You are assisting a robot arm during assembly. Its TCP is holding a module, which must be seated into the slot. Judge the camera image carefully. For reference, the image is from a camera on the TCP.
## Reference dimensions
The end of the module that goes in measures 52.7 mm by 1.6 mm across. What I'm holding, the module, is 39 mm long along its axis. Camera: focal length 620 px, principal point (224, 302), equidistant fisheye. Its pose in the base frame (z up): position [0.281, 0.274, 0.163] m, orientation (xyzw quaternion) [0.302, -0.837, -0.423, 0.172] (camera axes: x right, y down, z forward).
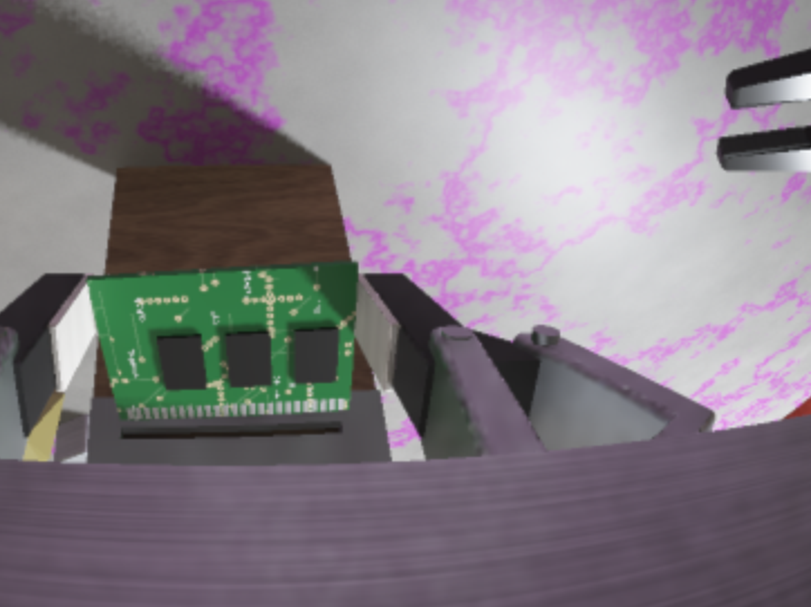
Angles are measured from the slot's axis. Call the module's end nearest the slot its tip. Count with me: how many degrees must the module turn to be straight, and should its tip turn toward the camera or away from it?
19 degrees, away from the camera.

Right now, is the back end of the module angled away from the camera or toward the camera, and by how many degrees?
Away from the camera, 19 degrees

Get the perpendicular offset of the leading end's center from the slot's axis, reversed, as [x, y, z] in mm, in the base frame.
[0.1, 0.1, 0.0]

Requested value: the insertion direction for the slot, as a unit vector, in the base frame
[-0.64, 0.77, 0.00]

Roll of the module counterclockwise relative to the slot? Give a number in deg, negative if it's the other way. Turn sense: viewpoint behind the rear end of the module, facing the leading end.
-2

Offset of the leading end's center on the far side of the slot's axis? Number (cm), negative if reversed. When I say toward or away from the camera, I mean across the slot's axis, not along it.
0.00

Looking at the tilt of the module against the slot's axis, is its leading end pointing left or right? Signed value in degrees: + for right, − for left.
6

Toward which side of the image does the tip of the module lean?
Right

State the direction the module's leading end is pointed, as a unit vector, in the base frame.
[-0.66, 0.67, 0.33]

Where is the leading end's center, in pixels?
(233, 414)

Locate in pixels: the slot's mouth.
(232, 431)

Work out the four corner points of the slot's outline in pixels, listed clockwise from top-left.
(120, 427), (341, 421), (343, 433), (120, 439)

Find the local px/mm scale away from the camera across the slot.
3.7

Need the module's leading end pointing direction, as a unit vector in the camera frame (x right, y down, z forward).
[0.08, 0.82, 0.57]

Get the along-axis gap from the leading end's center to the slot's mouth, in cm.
0.97 cm

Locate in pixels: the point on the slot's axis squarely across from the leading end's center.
(233, 414)

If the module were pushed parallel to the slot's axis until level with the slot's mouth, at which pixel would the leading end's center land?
(232, 431)
